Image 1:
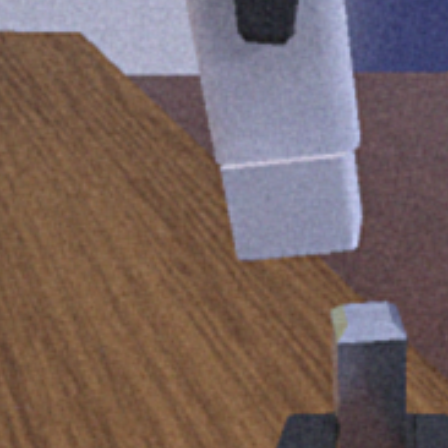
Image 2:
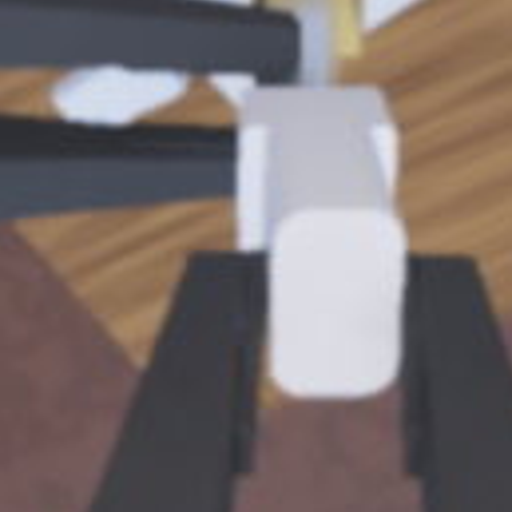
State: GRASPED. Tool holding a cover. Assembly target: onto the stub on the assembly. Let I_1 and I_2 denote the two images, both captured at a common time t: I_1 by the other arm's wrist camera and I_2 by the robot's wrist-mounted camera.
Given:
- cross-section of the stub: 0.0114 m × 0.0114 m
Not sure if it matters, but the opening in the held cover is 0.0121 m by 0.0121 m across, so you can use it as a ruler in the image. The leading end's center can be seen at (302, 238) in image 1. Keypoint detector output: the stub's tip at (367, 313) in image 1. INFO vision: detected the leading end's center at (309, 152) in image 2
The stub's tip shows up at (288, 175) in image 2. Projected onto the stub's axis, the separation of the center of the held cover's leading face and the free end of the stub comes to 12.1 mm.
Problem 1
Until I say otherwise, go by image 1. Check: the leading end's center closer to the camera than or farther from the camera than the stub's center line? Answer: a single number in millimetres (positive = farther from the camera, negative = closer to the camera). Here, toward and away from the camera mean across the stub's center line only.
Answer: 4
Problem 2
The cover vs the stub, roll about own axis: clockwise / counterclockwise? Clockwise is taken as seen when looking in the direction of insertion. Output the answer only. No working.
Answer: Clockwise
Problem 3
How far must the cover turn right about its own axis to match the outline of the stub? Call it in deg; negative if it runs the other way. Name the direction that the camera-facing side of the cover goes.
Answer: 9
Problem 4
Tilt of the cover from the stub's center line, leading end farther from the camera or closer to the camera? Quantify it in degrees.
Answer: Closer, 6°
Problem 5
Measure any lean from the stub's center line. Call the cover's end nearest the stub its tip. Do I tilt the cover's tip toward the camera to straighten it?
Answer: No.
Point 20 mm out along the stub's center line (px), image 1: (366, 199)
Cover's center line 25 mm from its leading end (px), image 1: (278, 78)
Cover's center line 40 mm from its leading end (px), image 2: (335, 296)
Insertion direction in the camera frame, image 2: [0.01, -0.46, 0.89]
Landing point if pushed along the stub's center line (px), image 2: (312, 110)
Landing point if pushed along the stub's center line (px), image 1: (306, 303)
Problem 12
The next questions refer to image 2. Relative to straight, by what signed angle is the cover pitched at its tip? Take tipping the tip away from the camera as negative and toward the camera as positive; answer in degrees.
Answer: -7°
